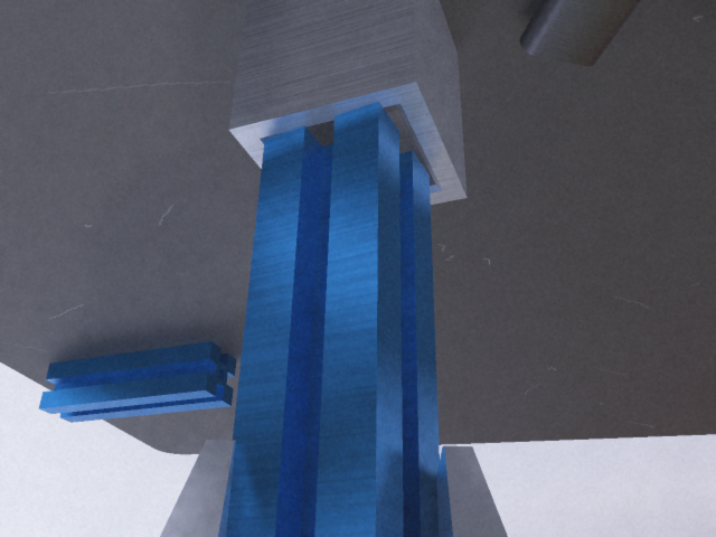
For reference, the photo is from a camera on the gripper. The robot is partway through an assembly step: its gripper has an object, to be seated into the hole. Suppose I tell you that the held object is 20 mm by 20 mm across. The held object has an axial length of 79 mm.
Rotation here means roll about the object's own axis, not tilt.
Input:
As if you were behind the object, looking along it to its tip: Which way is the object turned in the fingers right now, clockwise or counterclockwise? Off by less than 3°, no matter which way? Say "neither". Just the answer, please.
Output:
counterclockwise
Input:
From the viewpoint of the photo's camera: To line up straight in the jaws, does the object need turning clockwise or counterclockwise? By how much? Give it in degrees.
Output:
clockwise, 28°
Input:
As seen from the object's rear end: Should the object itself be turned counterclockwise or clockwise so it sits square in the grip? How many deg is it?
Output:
clockwise, 28°
